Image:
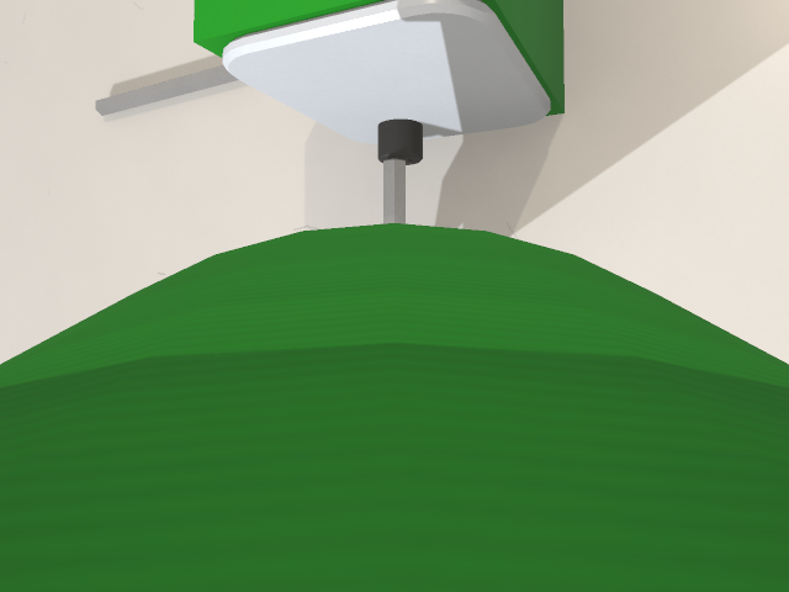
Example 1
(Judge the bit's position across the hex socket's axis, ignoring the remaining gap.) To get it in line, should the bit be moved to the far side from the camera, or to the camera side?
To the far side from the camera, 3.8 mm.
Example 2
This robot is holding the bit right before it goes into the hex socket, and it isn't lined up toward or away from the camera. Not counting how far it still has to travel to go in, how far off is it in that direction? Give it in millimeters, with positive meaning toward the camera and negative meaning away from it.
+3.8 mm
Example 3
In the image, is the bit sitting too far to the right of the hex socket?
No
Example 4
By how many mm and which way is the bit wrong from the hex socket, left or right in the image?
1.3 mm left
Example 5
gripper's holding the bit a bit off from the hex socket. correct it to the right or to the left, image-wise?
to the right
